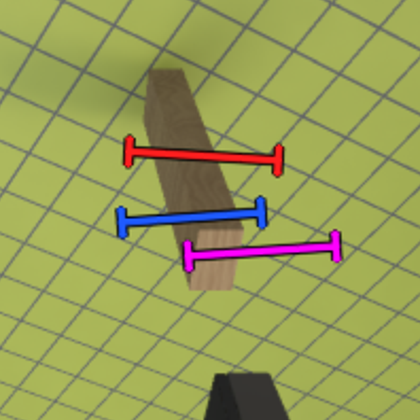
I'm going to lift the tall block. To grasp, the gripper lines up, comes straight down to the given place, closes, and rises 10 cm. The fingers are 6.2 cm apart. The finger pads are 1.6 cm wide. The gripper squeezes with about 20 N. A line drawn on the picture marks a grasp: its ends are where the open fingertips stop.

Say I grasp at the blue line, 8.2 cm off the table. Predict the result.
It's held firmly, and lifts cleanly.
